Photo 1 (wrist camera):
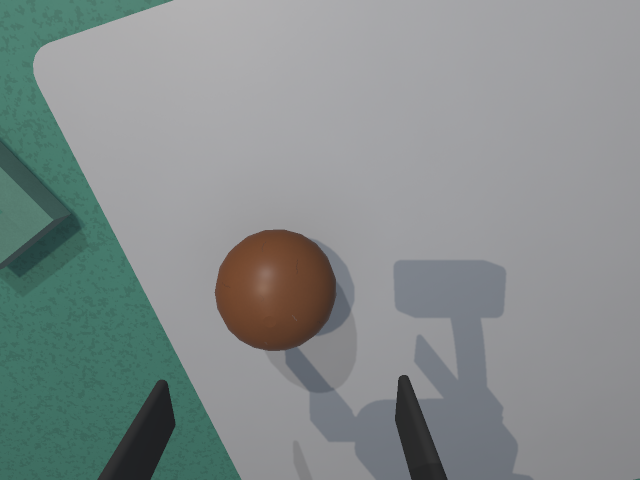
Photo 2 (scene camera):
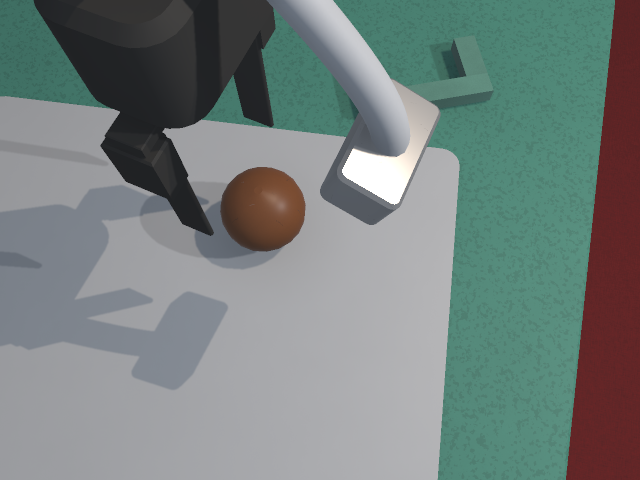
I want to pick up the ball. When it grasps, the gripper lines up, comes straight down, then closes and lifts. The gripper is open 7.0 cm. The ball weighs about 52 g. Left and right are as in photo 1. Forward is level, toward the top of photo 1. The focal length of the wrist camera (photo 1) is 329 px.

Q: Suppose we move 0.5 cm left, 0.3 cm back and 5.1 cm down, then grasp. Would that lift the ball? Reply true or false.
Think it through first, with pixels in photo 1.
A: Open fingertips: (206, 320) and (357, 317)
Their height above the table: 3.3 cm
Way in: clear.
The fingers overlap it by 2.2 cm from their tips.
Width at the pads: 5.1 cm
Once gripped, the pads press on it about 15° from head-on.
Weight: about 52 g
Center of mass: (277, 288), 1.3 cm horizontally from the middle of where it's gripped
The pads can hold that.
Answer: true

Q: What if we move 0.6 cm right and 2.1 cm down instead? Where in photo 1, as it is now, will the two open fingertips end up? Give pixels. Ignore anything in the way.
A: (212, 357) and (399, 354)

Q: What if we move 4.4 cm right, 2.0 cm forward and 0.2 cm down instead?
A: (313, 342) and (544, 338)

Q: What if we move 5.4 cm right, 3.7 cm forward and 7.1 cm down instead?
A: (334, 224) and (478, 222)

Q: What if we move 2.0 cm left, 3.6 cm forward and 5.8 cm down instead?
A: (168, 236) and (326, 234)

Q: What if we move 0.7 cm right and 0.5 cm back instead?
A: (196, 415) and (415, 410)

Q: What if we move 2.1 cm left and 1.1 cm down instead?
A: (122, 379) and (327, 375)
